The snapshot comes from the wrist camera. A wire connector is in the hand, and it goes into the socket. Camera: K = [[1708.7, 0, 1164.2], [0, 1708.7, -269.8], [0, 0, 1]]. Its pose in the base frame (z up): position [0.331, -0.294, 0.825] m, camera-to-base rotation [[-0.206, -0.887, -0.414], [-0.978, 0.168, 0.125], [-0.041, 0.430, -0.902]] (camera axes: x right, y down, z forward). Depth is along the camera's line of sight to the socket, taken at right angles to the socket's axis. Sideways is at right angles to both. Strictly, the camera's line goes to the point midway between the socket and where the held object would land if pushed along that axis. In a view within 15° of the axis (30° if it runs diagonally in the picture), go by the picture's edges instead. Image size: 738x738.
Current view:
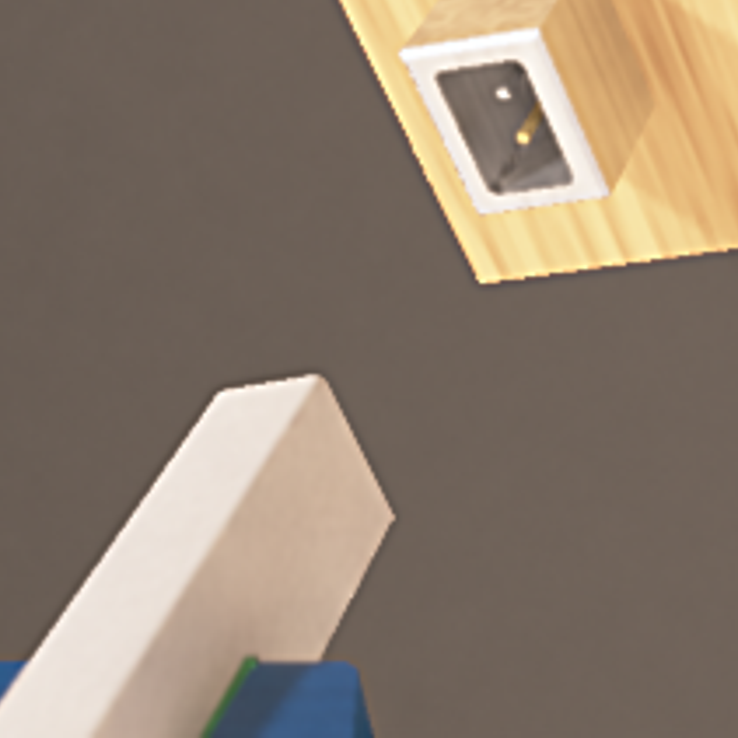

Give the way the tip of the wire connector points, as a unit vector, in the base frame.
[-0.05, 0.05, -1.00]

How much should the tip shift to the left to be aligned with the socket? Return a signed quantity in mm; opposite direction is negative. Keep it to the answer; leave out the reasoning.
0.1

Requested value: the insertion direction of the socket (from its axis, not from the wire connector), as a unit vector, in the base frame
[0.00, 0.00, -1.00]

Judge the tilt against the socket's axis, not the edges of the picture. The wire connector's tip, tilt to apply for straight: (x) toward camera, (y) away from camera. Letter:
x

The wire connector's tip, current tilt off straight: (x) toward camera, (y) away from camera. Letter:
y

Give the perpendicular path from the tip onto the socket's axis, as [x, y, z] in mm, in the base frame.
[0.0, 0.1, 0.0]

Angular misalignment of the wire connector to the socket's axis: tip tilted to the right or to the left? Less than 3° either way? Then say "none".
none

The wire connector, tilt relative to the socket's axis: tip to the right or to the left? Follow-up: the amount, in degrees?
0.0°

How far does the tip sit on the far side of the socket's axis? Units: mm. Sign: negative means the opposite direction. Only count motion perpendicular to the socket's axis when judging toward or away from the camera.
-0.1

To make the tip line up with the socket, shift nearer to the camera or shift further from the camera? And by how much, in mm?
0.1 mm further
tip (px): (308, 454)
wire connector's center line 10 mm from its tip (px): (221, 598)
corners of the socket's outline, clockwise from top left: (430, 71), (521, 57), (578, 184), (490, 197)
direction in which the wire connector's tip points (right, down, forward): [0.00, -0.37, 0.93]
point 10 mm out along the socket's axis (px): (449, 221)
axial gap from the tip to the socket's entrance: 29.9 mm
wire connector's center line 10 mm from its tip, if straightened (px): (216, 606)
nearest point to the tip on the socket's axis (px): (307, 455)
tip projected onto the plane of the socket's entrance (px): (506, 128)
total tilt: 4.3°
